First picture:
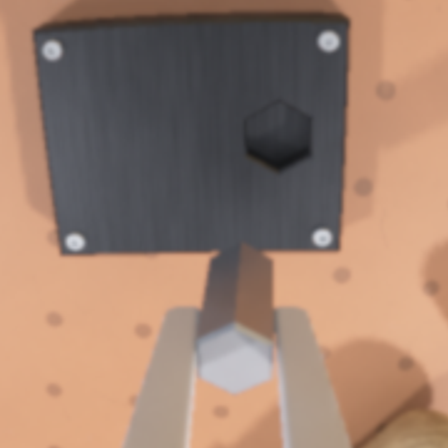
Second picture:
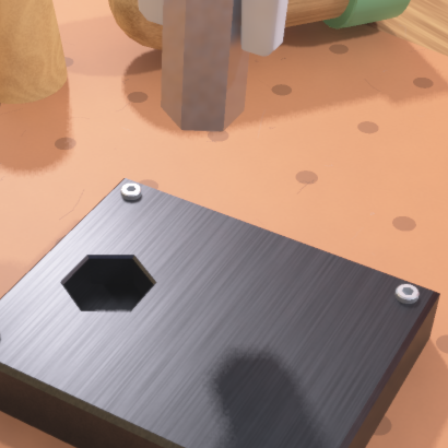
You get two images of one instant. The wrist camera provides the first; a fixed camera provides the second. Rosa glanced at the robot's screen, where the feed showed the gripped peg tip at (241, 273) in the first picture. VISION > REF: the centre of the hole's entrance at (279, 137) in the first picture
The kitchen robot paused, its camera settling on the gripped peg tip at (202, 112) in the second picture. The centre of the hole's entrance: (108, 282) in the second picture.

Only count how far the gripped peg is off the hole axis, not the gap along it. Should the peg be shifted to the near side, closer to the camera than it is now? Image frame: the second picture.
Yes

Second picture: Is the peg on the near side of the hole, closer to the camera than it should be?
No
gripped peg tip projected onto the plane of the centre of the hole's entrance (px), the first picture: (240, 214)
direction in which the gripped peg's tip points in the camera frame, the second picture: [-0.04, 0.69, 0.72]

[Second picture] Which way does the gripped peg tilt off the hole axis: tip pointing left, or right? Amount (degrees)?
2 deg left

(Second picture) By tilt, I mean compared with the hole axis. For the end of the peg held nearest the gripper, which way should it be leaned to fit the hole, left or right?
left

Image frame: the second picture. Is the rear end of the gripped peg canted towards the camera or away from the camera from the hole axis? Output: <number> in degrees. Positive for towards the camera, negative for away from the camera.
1
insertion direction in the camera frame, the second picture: [0.00, 0.70, 0.71]
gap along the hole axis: 3.30 cm
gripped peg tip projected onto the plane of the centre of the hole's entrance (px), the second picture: (200, 240)
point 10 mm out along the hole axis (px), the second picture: (105, 245)
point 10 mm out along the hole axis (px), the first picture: (281, 149)
